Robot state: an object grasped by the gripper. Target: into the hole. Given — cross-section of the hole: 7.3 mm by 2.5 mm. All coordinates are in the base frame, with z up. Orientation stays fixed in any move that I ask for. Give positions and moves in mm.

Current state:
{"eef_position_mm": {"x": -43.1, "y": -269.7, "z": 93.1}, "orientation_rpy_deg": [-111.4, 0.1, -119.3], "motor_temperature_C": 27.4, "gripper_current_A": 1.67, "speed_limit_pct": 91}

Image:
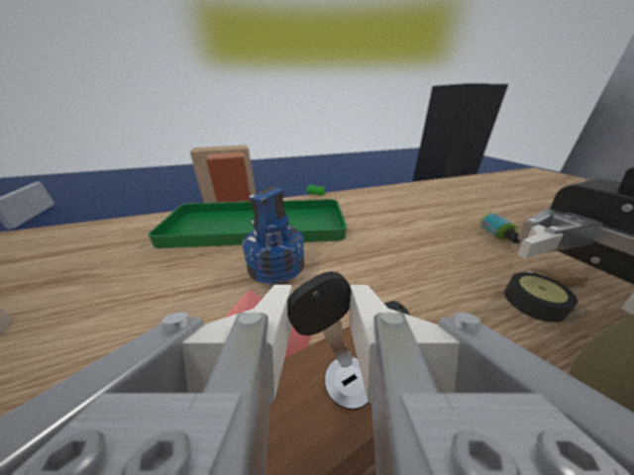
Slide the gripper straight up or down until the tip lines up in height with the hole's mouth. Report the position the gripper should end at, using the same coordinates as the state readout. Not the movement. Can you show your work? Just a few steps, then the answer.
Now at {"x": -43.1, "y": -269.7, "z": 93.1}
Move by {"x": 0.0, "y": 0.0, "z": -10.7}
x: -43.1 + 0.0 = -43.1
y: -269.7 + 0.0 = -269.7
z: 93.1 - 10.7 = 82.4
=> {"x": -43.1, "y": -269.7, "z": 82.4}
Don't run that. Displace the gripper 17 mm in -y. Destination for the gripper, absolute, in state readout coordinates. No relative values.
{"x": -43.1, "y": -286.7, "z": 93.1}
